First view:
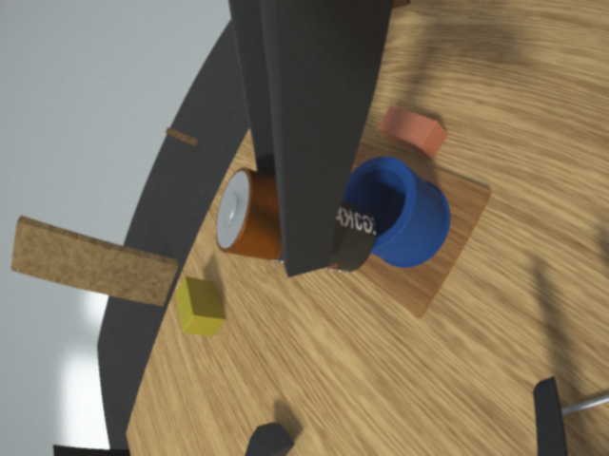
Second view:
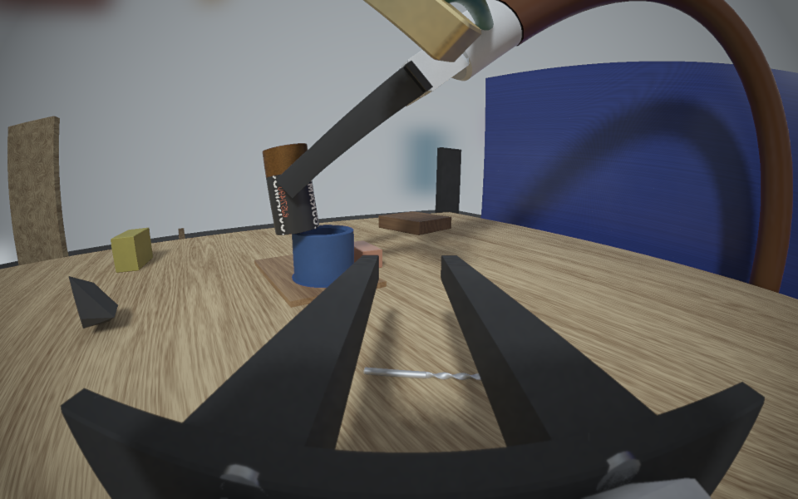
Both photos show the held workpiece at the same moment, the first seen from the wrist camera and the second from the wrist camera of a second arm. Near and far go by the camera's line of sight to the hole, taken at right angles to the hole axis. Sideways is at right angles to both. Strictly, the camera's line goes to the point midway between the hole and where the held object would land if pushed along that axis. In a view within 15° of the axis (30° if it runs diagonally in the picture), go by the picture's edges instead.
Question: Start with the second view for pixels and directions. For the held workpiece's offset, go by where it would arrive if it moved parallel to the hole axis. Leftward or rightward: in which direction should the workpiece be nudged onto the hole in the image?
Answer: Rightward
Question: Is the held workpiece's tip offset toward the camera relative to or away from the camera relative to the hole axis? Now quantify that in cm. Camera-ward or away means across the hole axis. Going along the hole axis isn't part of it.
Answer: Toward, 0.88 cm
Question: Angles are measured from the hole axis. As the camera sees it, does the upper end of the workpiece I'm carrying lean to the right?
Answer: No
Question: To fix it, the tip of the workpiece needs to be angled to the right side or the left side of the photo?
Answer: It needs to be angled to the left side.
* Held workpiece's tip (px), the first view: [350, 238]
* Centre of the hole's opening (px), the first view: [371, 200]
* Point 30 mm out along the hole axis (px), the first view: [330, 177]
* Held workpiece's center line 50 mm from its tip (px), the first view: [256, 215]
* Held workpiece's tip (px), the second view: [297, 230]
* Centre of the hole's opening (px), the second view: [322, 229]
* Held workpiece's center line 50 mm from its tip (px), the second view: [286, 162]
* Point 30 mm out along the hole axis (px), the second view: [321, 190]
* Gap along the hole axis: 0.23 cm
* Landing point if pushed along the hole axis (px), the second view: [297, 233]
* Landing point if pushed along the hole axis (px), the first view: [353, 239]
